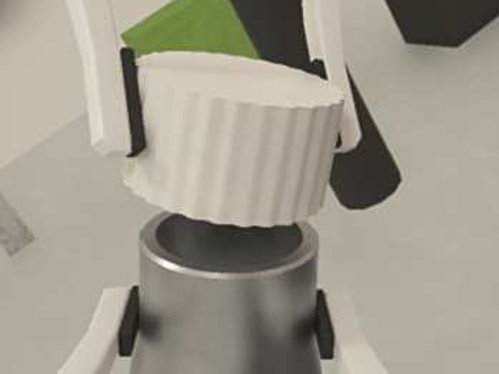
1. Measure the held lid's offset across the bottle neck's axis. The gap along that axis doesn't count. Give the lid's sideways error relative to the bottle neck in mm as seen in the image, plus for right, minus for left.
-1 mm
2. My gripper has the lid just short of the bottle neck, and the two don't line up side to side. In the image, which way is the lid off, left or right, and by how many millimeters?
Left, 1 mm
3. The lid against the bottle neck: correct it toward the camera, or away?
toward the camera
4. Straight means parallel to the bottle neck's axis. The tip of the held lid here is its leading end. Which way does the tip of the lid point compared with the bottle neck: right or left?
Left
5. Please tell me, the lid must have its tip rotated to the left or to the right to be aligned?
To the right.
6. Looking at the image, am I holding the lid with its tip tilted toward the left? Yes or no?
Yes
